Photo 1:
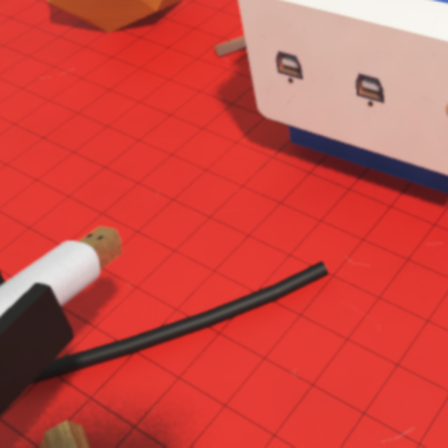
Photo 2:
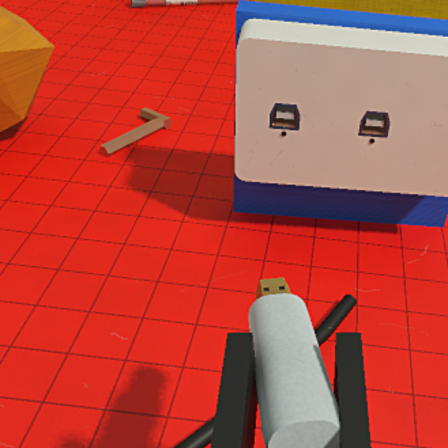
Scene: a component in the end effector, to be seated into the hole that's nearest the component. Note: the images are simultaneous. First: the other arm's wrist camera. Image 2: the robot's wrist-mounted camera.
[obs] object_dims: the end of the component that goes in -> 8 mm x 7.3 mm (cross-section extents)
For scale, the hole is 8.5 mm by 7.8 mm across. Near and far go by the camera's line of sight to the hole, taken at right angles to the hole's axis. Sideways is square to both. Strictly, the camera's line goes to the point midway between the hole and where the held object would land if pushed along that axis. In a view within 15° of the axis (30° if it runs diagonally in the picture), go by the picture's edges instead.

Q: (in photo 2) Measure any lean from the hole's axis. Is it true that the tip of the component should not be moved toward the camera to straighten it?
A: No

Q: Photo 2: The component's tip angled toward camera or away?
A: away

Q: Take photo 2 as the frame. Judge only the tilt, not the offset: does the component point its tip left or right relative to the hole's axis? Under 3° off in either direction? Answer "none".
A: left

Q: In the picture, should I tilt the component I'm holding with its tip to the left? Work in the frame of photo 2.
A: No

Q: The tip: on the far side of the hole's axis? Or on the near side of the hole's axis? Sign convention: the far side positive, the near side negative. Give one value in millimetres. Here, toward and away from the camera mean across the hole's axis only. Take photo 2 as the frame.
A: -1

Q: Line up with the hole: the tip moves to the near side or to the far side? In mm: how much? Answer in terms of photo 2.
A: far side, 1 mm

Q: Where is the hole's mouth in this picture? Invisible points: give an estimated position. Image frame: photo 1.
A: (288, 64)

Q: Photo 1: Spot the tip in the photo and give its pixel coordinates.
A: (109, 239)

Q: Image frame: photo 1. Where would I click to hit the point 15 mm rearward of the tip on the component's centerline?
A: (73, 265)

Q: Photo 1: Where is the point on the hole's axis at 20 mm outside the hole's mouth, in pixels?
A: (256, 97)

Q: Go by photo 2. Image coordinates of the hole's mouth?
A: (285, 116)

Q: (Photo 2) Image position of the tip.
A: (272, 292)

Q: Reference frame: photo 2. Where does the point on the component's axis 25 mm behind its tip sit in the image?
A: (284, 348)

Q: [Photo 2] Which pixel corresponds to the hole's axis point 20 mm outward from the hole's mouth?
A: (283, 145)

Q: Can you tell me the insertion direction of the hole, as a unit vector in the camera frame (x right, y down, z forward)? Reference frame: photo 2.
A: [0.00, -0.63, 0.78]

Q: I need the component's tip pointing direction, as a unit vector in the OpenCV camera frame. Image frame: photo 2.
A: [-0.16, -0.36, 0.92]

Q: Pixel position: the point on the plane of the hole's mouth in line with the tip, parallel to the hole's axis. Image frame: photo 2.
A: (285, 114)

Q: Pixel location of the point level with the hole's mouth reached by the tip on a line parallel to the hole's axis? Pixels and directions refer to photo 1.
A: (288, 62)
